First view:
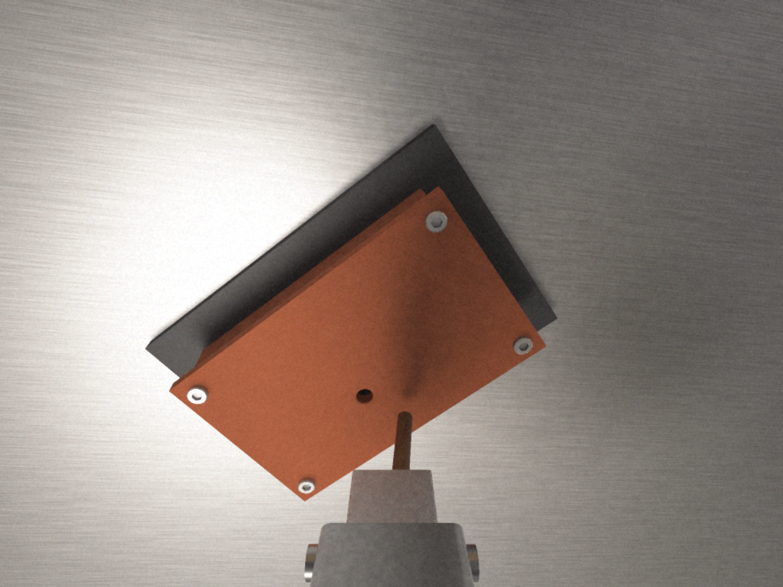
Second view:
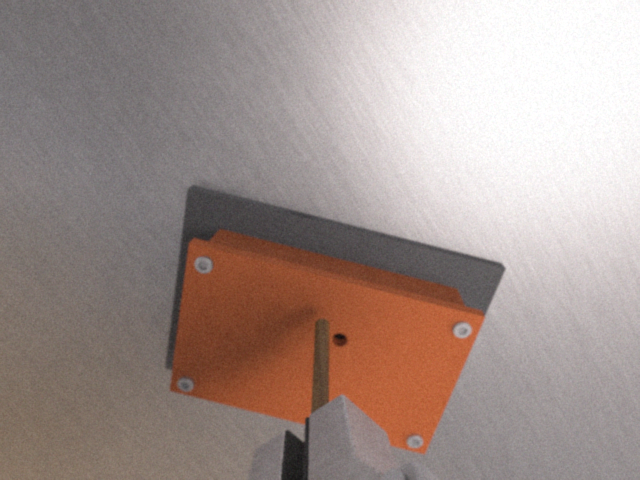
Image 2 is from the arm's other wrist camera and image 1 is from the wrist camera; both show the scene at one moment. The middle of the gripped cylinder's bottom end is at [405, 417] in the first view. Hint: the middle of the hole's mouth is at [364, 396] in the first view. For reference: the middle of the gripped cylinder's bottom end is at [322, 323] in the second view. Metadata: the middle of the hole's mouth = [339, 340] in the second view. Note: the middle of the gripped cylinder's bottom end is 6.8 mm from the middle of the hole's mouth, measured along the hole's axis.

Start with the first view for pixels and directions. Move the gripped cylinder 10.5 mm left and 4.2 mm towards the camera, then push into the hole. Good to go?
No. Swing the gripped cylinder's rear end 10° right and 6° away from the camera, pivoting on its tip. Then make that move, and slide it straight in.
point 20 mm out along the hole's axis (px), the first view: [369, 444]
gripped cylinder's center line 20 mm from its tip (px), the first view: [401, 464]
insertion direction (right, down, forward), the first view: [-0.11, -0.42, 0.90]
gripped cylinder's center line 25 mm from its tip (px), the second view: [320, 394]
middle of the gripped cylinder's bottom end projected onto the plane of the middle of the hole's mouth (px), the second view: [323, 311]
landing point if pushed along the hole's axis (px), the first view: [401, 402]
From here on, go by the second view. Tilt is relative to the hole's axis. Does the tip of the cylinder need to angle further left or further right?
Further right
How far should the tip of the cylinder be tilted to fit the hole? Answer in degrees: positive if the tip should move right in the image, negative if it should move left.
+4°
